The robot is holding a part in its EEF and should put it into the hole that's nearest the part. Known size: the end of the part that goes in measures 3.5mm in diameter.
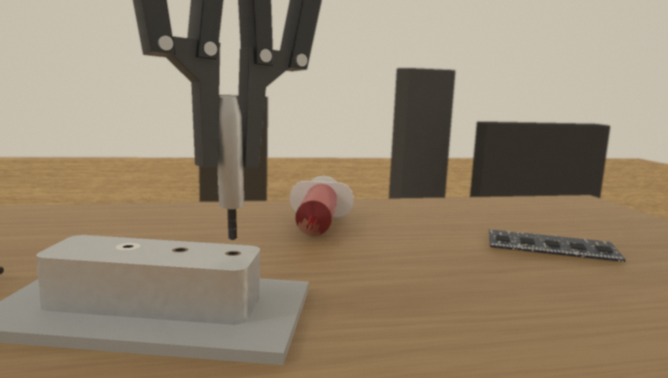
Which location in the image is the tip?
[232, 238]
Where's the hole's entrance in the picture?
[233, 253]
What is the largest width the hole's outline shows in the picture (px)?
11
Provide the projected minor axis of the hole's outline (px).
3
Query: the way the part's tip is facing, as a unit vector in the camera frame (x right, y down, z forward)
[-0.03, 0.95, 0.31]
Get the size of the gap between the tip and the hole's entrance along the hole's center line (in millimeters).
5.9
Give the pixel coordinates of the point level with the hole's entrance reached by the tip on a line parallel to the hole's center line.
[232, 253]
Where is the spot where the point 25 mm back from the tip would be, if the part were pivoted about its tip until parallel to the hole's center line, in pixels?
[232, 175]
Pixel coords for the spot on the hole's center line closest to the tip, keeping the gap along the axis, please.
[233, 238]
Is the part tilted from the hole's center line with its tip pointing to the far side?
Yes
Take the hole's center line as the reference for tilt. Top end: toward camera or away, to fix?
away
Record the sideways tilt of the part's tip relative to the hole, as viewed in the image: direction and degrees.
Right, 2°
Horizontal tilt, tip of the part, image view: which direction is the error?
Right
